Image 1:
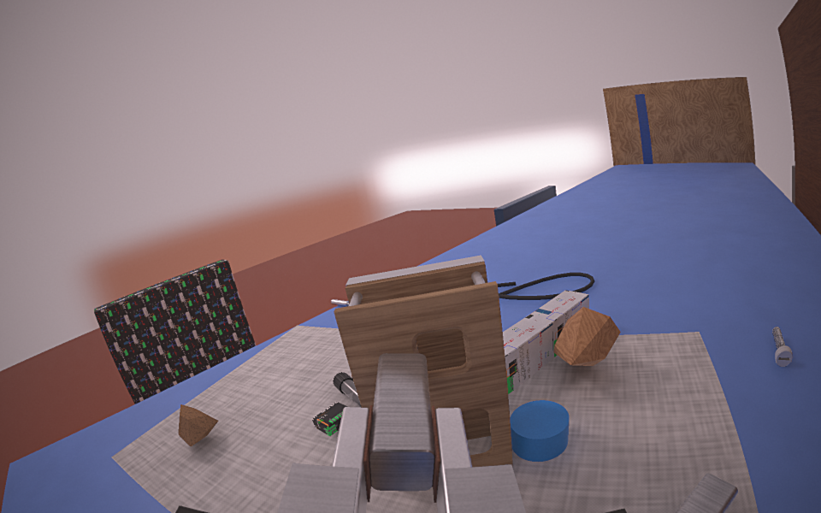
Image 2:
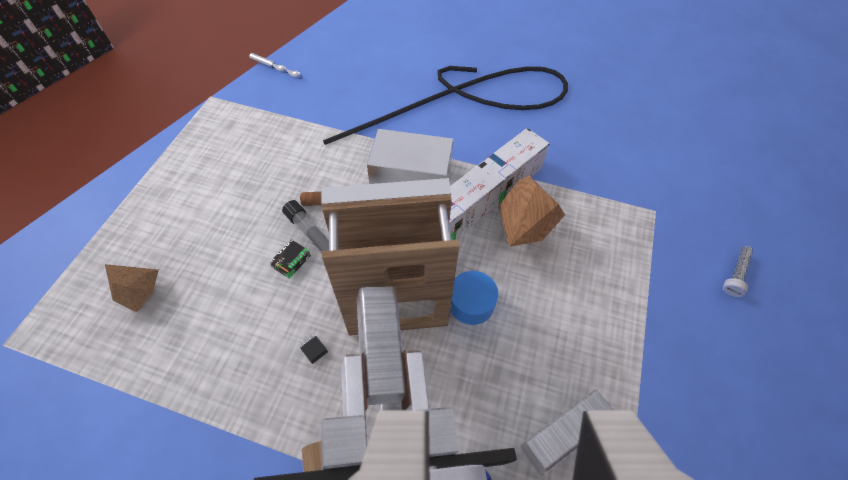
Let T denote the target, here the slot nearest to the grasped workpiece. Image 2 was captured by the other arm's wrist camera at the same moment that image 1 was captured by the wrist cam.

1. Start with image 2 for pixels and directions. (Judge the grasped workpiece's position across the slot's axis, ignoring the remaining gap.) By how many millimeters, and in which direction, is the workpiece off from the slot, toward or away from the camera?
1.6 mm away from the camera
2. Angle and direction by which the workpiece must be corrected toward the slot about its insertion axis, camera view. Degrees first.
11° counterclockwise
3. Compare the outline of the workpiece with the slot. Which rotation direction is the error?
Clockwise
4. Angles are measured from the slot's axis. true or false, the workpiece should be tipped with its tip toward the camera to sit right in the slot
false
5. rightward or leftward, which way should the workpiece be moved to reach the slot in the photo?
rightward
